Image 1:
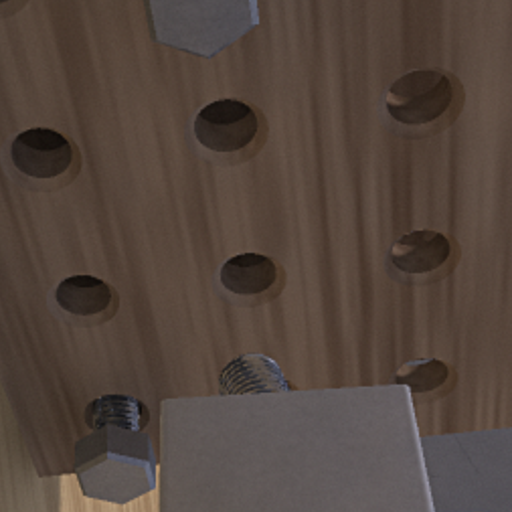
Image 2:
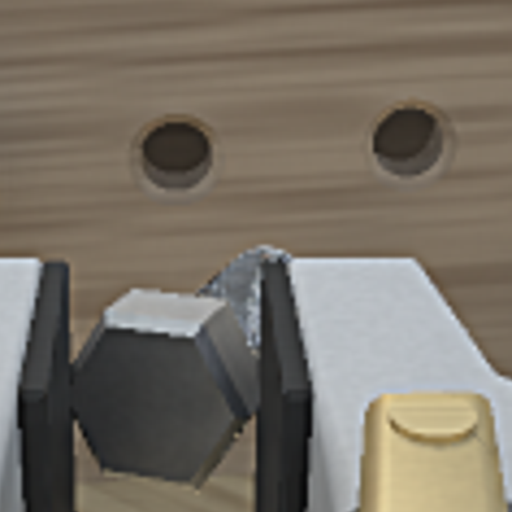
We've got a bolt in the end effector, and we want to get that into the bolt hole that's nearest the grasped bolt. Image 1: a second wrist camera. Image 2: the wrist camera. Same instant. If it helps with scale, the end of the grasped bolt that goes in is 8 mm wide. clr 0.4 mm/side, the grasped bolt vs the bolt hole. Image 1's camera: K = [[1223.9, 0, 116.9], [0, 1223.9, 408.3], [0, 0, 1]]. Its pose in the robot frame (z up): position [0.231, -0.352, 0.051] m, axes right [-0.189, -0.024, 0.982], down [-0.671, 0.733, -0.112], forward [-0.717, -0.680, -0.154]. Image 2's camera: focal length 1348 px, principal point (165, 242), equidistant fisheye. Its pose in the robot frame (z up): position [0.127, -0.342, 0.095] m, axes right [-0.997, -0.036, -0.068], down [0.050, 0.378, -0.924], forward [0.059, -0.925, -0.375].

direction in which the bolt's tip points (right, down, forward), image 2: [0.33, -0.22, 0.92]
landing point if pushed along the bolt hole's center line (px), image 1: (235, 179)
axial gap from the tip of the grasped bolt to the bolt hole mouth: 38 mm
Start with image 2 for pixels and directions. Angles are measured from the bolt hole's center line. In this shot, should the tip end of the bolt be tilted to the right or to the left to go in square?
It should be tilted to the left.
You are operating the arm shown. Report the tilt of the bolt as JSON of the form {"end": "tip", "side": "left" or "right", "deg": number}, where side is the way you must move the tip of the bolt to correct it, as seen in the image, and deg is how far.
{"end": "tip", "side": "left", "deg": 18}
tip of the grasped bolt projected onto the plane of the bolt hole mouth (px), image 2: (245, 154)
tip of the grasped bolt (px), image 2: (268, 287)
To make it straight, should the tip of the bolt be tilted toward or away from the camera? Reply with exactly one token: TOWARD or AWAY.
TOWARD
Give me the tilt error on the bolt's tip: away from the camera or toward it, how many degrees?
Away from the camera, 11°
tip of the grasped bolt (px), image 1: (249, 380)
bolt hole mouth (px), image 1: (226, 132)
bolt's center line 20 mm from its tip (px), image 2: (202, 352)
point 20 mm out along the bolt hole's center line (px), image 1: (232, 229)
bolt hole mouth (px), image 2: (176, 160)
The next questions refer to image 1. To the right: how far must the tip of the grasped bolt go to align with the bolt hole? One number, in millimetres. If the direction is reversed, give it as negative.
-1
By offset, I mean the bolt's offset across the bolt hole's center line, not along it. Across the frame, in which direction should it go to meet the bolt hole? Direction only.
left
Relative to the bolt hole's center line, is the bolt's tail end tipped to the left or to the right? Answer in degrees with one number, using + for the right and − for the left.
8
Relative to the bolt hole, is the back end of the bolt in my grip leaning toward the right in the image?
Yes
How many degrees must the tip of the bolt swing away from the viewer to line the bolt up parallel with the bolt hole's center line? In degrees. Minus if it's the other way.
-19
